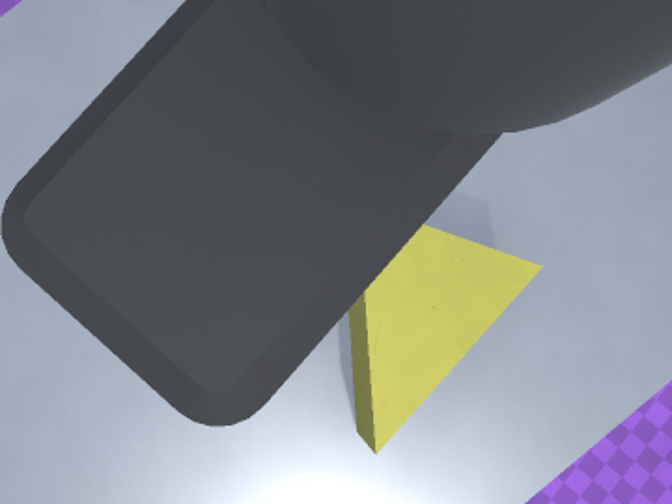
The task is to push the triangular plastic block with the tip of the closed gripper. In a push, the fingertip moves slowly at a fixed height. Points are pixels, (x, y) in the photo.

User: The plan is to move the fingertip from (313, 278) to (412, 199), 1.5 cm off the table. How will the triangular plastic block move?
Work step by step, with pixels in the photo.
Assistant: In the photo, it goes mostly right.
The center of mass is at (411, 305).
The push's line passes above the center of mass.
Pushing right, above the center of mass, turns it clockwise.
Answer: It slides, and turns clockwise by about 35° (seen from above).
